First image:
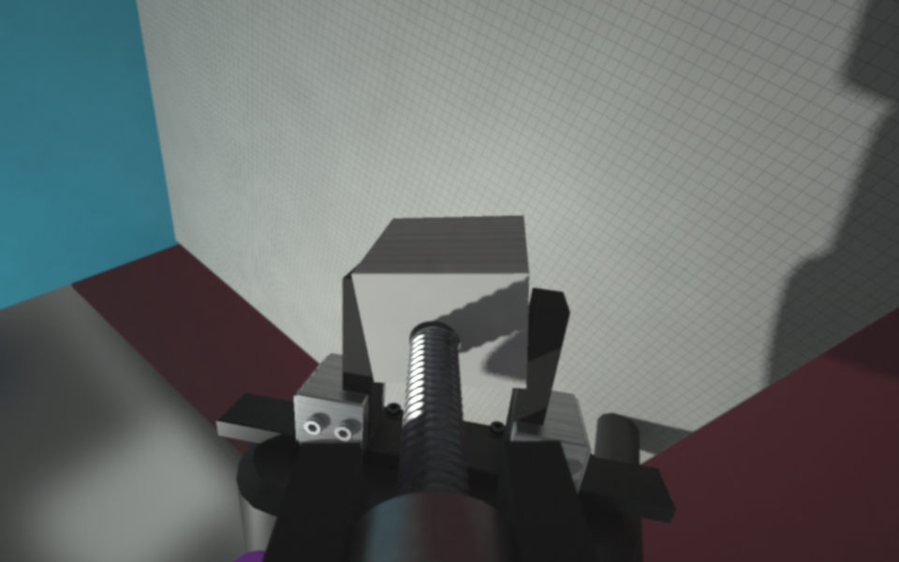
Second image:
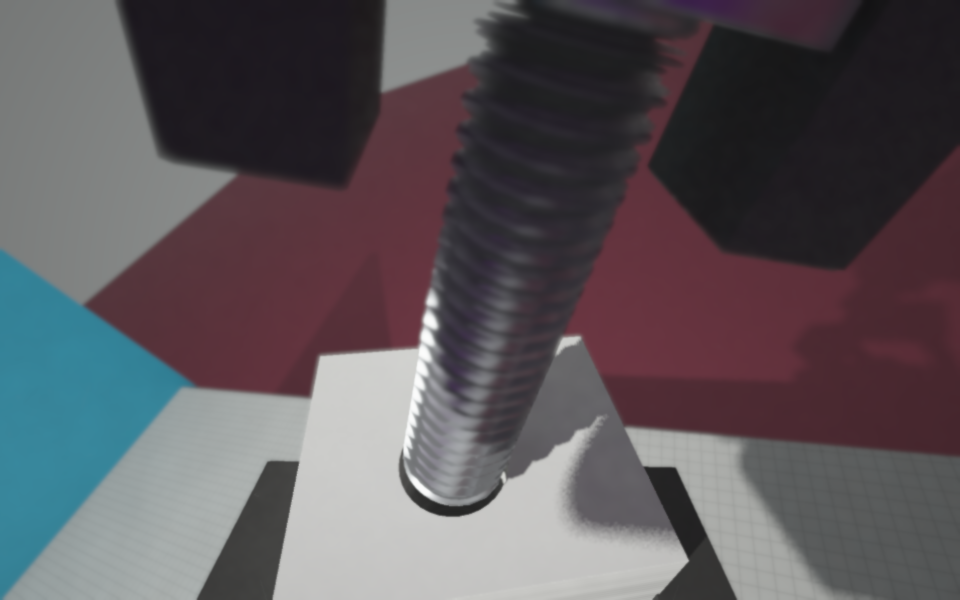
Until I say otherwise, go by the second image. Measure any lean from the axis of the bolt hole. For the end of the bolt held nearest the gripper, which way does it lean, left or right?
right
